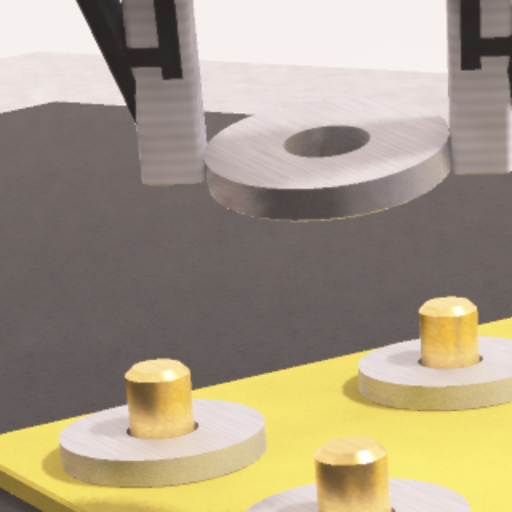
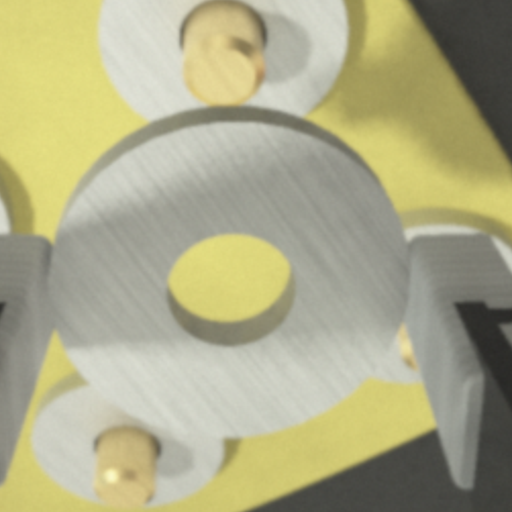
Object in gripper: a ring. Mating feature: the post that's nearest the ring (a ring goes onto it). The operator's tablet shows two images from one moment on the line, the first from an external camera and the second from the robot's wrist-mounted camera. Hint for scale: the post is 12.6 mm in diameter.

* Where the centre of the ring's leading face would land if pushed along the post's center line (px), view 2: (224, 67)
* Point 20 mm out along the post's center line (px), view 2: (225, 149)
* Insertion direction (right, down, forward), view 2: [-0.01, -0.42, 0.91]
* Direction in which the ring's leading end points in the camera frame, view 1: [0.06, 0.88, 0.48]
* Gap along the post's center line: 0.0476 m
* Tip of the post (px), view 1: (350, 444)
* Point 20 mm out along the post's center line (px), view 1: (342, 332)
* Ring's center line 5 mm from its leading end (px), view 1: (327, 144)
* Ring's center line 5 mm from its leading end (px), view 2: (231, 289)
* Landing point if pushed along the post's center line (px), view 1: (349, 447)
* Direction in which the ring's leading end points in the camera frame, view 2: [-0.06, -0.24, 0.97]
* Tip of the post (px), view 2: (223, 76)
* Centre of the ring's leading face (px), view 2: (228, 268)
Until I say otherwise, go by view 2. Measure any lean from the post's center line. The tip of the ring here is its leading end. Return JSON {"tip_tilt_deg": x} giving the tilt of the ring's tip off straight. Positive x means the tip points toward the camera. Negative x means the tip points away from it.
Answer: {"tip_tilt_deg": -11}
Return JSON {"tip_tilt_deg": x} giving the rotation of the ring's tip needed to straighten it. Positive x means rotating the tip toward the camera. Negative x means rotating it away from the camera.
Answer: {"tip_tilt_deg": 11}
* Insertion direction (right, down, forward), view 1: [0.03, 0.95, 0.30]
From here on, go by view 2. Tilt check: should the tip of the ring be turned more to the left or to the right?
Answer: right
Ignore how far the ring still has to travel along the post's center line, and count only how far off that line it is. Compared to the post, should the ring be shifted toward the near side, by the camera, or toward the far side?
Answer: Toward the far side, 1.6 mm.
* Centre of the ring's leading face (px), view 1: (331, 173)
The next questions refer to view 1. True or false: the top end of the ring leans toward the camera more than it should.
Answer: True
